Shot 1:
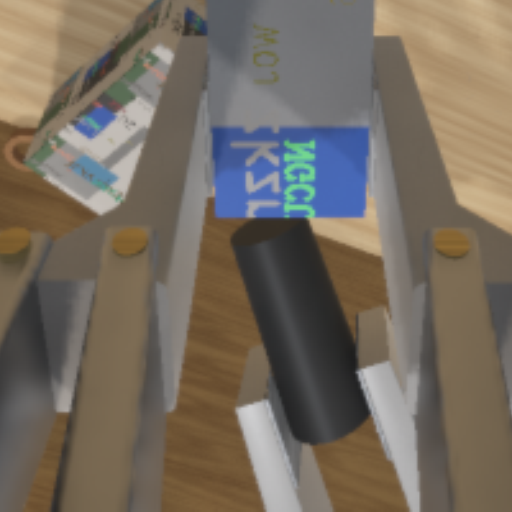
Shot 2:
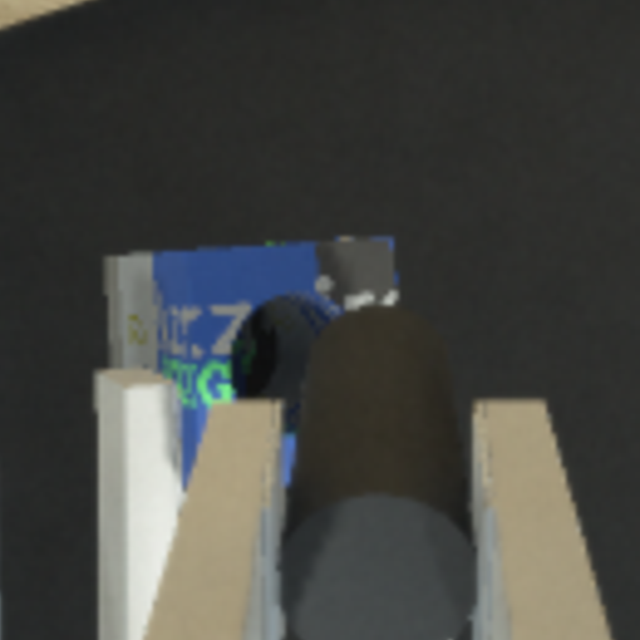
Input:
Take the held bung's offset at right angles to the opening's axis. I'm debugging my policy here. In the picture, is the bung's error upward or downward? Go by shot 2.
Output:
Upward
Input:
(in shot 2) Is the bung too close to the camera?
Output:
No.
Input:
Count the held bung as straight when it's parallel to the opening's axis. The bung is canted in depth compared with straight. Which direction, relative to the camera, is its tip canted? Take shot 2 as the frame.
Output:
Away from the camera
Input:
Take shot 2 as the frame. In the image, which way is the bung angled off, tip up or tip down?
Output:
Tip up
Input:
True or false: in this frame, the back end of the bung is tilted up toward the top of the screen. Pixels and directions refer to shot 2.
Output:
False
